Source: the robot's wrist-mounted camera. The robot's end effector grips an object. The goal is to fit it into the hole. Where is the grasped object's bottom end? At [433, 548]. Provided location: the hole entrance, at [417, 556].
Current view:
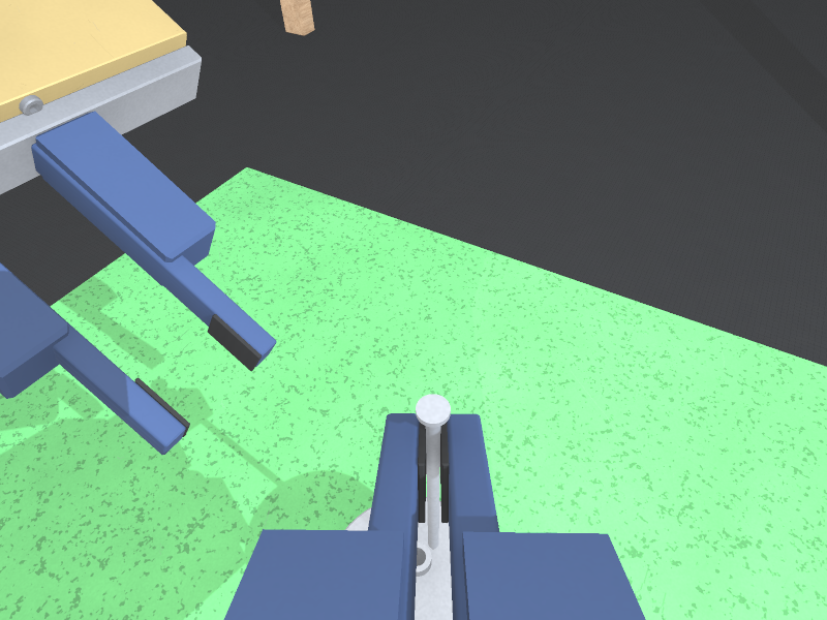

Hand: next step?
Move the object 3.9 mm left and 1.9 mm to the far side. Then push it straight in.
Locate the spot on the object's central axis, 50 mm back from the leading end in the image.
[433, 435]
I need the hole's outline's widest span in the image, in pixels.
18 px
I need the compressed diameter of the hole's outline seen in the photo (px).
17 px
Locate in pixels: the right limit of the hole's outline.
[425, 556]
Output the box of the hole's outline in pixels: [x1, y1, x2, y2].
[408, 547, 425, 565]
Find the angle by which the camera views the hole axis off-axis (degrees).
19°
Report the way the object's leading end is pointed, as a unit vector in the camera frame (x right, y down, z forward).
[0.03, 0.69, 0.73]
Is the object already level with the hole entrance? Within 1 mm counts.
no
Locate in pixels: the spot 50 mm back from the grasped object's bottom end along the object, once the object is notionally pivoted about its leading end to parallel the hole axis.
[433, 436]
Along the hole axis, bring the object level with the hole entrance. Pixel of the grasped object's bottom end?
[433, 564]
